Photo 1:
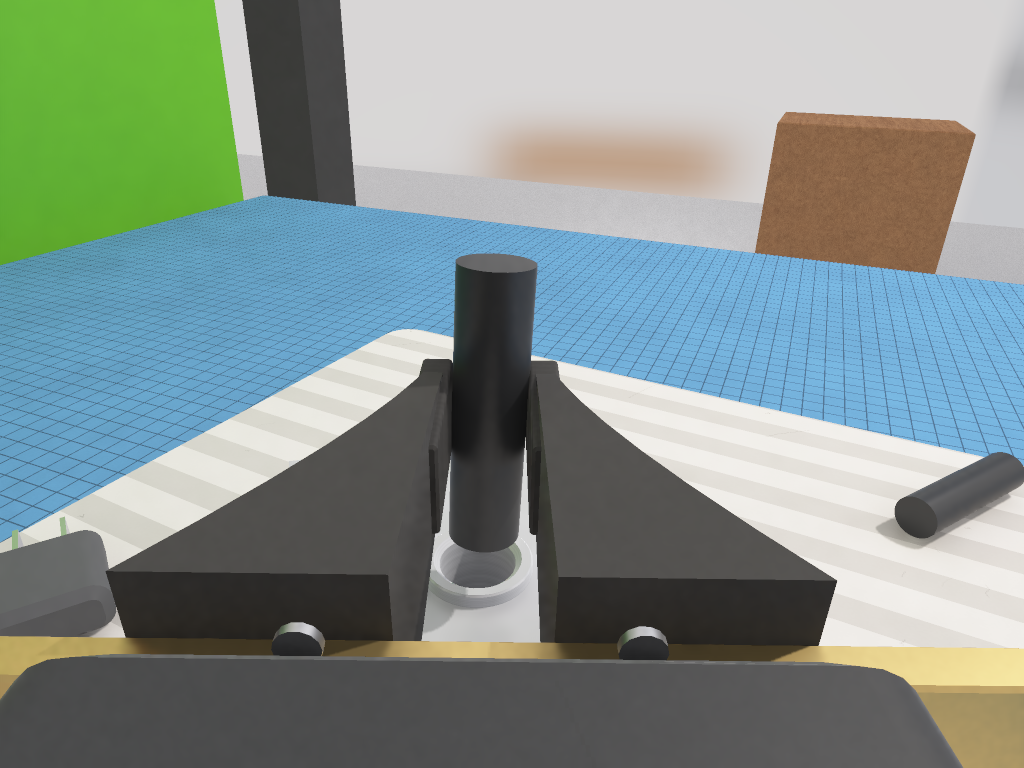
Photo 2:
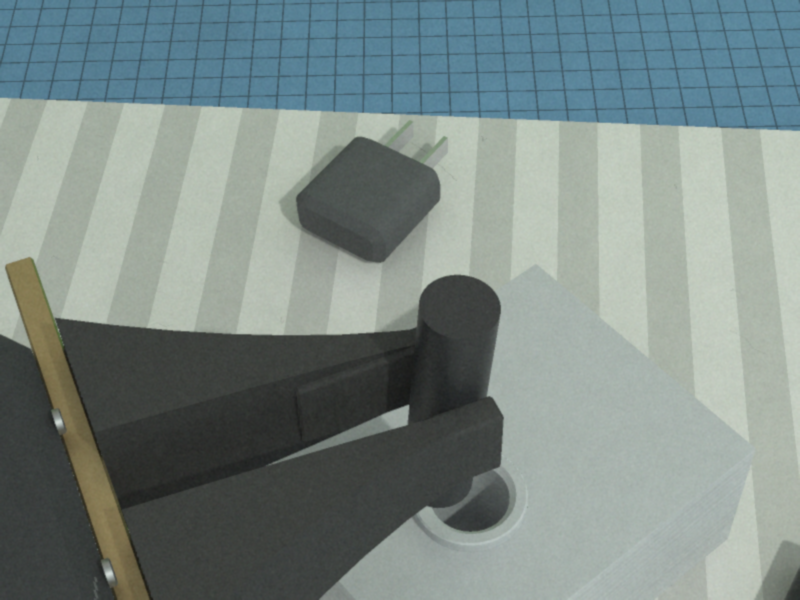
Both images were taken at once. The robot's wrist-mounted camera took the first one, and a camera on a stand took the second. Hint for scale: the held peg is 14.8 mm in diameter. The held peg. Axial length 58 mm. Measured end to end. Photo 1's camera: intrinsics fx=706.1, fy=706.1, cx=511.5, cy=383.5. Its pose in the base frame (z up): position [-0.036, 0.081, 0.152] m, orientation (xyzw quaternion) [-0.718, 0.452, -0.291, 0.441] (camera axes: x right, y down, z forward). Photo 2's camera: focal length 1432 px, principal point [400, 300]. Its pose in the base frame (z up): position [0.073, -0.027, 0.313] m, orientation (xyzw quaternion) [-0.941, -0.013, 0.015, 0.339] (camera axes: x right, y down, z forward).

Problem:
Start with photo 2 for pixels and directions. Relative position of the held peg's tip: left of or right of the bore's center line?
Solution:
left
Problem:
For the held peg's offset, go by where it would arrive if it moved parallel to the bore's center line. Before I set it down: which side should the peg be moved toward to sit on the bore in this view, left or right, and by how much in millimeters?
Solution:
Right, 7.0 millimeters
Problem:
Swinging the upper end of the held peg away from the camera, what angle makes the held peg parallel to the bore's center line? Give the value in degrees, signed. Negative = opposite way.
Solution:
1
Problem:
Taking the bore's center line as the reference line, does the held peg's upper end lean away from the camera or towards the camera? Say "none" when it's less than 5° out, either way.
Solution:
none
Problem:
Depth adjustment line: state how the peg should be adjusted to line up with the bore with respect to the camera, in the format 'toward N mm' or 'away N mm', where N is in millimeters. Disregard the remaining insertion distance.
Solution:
away 5.2 mm
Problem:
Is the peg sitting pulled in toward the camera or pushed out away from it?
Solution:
Pulled in toward the camera, 5.2 mm.
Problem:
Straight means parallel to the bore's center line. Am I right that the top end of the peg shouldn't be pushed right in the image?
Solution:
Yes
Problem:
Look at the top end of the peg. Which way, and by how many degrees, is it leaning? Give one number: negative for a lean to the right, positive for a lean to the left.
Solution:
-4°
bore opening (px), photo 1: [477, 557]
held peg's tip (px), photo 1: [483, 531]
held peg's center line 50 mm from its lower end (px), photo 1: [494, 303]
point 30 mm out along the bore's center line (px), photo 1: [477, 446]
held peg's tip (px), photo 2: [437, 477]
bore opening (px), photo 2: [469, 493]
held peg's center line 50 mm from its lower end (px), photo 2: [456, 332]
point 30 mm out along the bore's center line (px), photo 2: [472, 414]
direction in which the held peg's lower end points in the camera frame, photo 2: [-0.05, 0.63, 0.78]
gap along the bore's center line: 14.2 mm
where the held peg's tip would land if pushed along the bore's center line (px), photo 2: [437, 513]
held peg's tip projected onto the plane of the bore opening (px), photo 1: [483, 583]
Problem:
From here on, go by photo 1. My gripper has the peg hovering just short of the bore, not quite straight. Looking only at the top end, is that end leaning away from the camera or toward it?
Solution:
Away from the camera.
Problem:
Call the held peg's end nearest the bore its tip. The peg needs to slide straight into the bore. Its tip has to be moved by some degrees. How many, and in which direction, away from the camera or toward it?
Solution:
3 degrees, away from the camera.
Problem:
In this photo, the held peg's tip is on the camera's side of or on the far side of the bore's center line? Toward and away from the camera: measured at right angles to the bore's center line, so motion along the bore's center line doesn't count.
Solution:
camera's side
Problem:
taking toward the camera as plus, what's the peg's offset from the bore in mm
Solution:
+8.6 mm
